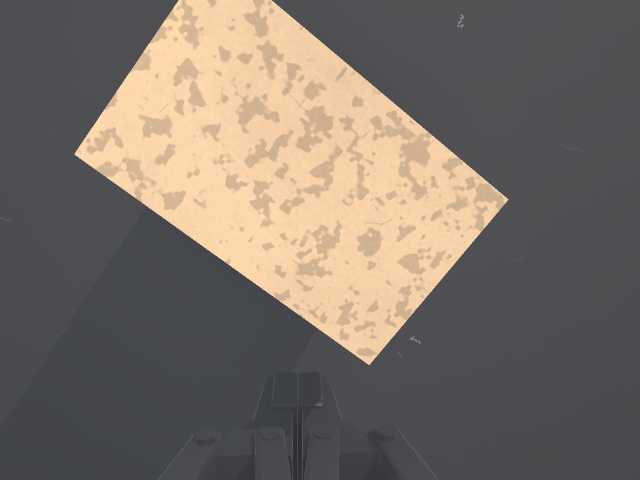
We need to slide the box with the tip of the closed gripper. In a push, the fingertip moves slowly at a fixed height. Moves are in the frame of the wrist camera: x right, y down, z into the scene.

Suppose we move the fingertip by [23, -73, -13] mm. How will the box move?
It slides, and turns counterclockwise by about 50° (seen from above).
